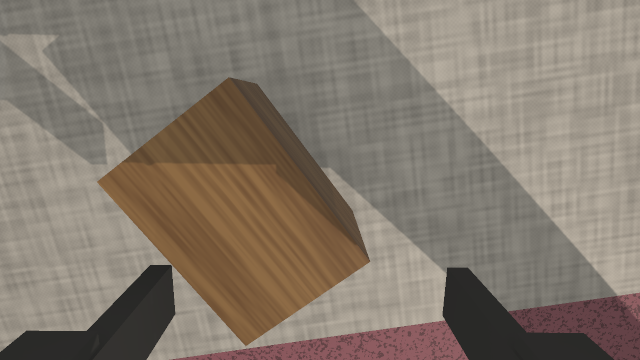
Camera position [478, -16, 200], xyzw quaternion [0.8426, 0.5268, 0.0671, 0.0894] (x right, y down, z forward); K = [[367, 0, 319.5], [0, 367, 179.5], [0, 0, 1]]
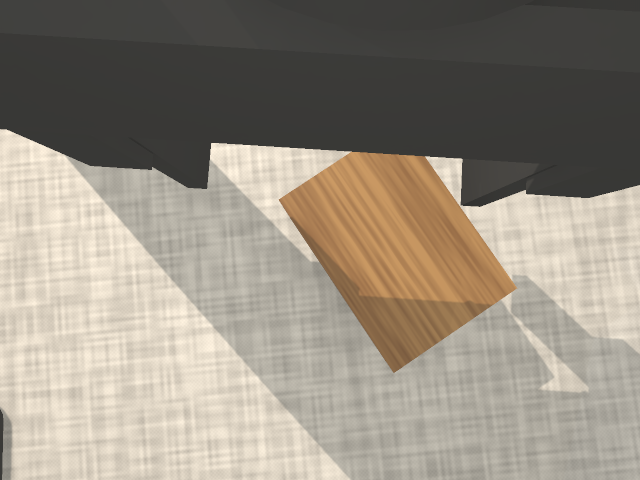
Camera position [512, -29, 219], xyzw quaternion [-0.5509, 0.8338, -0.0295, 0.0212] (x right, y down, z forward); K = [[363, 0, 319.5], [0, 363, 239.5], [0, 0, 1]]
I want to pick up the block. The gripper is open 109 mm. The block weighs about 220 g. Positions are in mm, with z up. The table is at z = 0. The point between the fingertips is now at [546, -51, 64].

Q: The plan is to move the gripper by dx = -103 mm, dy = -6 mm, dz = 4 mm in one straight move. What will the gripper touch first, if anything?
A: The block

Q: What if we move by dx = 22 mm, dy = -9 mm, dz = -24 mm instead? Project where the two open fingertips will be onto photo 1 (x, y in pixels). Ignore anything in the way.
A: [200, 307] and [424, 308]

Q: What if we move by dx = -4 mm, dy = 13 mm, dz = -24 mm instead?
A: [214, 243] and [449, 245]

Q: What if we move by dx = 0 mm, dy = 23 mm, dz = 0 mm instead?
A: [226, 264] and [497, 266]

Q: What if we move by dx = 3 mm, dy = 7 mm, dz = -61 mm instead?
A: [227, 232] and [419, 233]

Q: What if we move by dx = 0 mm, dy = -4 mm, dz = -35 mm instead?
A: [194, 255] and [412, 256]

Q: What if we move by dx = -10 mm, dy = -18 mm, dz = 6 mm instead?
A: [115, 293] and [397, 295]
